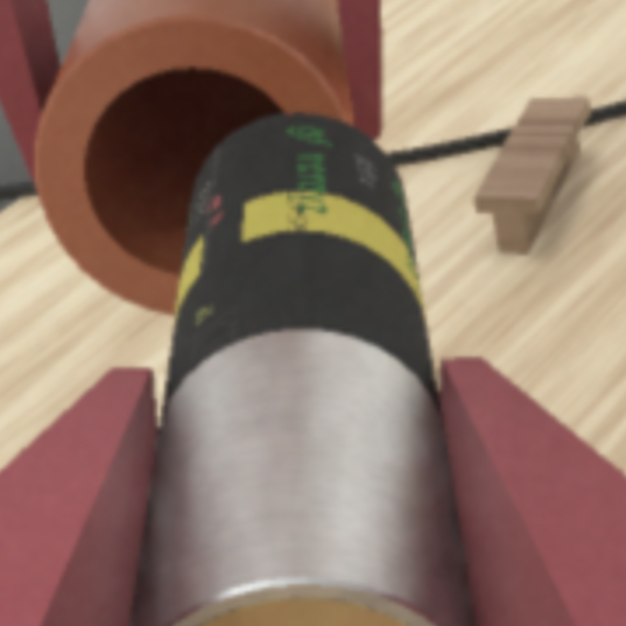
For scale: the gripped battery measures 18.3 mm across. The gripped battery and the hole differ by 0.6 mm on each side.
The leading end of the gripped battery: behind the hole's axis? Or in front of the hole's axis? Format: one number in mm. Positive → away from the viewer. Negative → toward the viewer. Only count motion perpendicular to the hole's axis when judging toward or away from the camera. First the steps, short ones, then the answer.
Tip at (299, 214), hole at (196, 175)
Gap along the axis ≈ 5.4 mm
Pushed straight in, it lands at (299, 190)
Its miss has a component of 6.6 px away from the viewer
Scale that way ≈ 10.7 px/mm
Offset = 6.6 / 10.7 = 0.6 mm
Answer: 0.6
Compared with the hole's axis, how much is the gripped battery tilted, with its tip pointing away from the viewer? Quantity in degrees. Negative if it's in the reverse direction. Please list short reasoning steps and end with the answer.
If it were straight, the gripped battery would be seen about 23° from end-on
It's seen about 23° from end-on
Its tail end leans 23 - 23 = 0°
Answer: 0
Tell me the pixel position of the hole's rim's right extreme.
(307, 184)
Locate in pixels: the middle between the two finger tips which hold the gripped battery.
(299, 442)
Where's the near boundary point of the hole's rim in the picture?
(201, 67)
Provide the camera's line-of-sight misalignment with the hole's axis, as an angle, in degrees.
22 degrees
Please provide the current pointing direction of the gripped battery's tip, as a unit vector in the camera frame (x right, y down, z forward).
[-0.01, -0.49, 0.87]
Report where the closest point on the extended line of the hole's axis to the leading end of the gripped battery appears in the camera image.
(192, 199)
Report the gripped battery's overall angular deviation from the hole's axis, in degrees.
0 degrees
